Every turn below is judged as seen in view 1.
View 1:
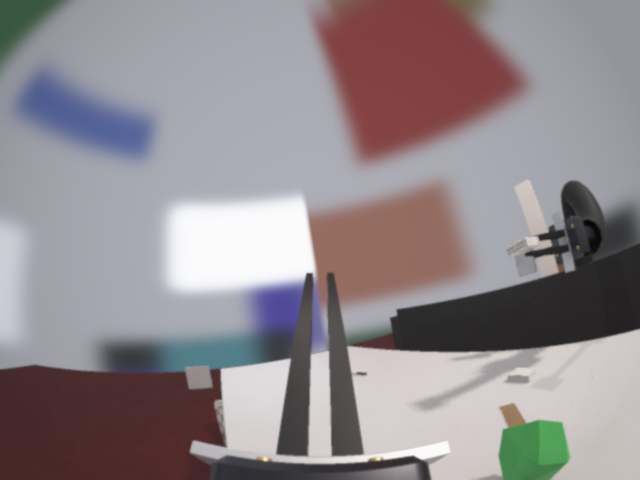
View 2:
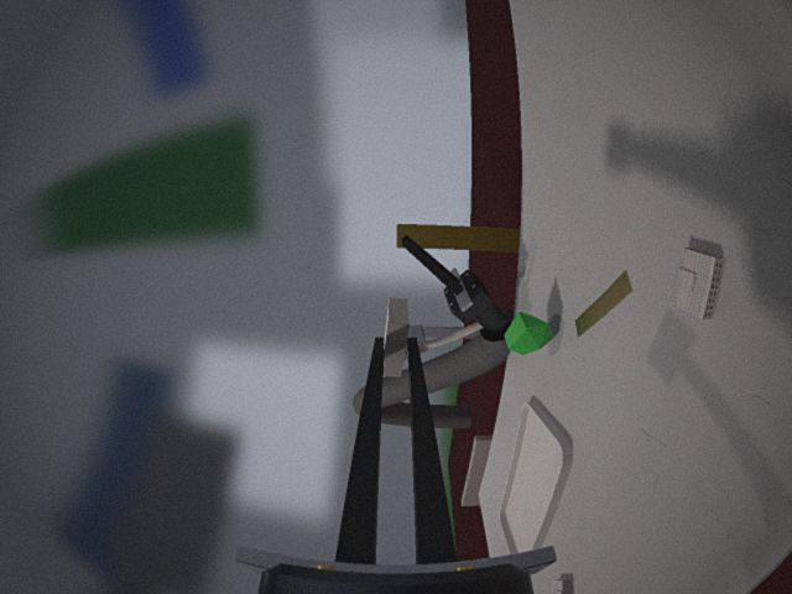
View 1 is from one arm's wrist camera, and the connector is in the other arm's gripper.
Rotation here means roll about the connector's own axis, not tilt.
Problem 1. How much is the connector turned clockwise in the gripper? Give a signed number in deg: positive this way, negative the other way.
-6.5

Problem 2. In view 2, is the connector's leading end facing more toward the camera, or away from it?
away
